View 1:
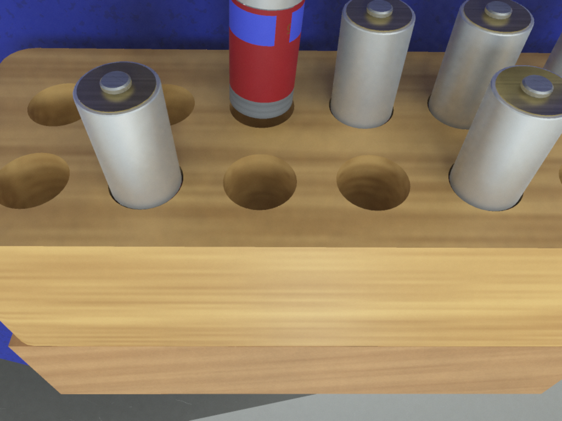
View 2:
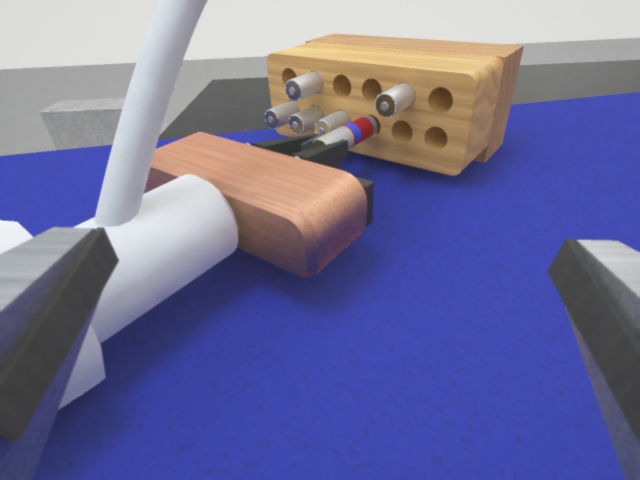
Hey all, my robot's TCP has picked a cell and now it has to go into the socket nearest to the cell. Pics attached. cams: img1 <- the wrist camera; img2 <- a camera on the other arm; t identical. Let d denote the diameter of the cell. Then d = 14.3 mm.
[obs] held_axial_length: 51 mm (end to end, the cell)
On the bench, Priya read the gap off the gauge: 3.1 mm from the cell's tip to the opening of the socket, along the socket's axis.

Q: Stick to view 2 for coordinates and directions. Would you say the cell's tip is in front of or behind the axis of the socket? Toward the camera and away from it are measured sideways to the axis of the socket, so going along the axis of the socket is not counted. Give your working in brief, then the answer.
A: View 2: leading end at (368, 125), socket at (370, 125)
View 1: leading end at (261, 98), socket at (261, 105)
Let g be the gap along the axis, d the offset away from view 2's camera, and s the offset downward in view 2
s ≈ -1.0 mm
In view 2 it looks 1.1 mm out along the axis: 0.59 g + 0.81 d = 1.1
In view 1 it looks -0.2 mm across the axis (right is positive): 0.84 d - 0.55 s = -0.2
Solving: g = 3.1 mm, d = -0.9 mm
Final answer: in front
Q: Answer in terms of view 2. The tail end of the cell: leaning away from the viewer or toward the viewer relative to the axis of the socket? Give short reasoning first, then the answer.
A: If it were straight, the cell would be seen about 36° from end-on
It's seen about 39° from end-on
Its tail end leans 39 - 36 = 3° away from the viewer, so its leading end points toward the viewer
Final answer: away
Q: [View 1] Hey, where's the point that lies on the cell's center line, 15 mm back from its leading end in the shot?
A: (264, 40)
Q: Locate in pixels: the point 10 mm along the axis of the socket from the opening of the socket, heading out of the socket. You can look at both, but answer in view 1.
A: (261, 69)
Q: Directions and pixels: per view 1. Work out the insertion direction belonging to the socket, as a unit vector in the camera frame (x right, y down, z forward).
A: [-0.01, 0.61, 0.79]
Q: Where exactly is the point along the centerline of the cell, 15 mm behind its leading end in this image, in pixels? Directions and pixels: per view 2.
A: (355, 132)
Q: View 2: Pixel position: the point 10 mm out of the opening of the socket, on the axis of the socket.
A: (363, 130)
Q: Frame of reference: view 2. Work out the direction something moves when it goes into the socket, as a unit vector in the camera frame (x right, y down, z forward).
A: [0.60, -0.49, 0.63]
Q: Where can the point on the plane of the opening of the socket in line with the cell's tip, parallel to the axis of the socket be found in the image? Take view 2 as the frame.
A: (371, 124)
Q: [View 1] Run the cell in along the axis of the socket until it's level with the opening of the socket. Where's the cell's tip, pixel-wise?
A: (261, 109)
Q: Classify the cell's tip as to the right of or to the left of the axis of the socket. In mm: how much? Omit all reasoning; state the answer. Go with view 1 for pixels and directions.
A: left, 0.2 mm
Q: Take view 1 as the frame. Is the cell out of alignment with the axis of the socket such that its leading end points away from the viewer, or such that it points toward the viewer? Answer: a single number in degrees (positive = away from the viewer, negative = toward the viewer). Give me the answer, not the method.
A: 0
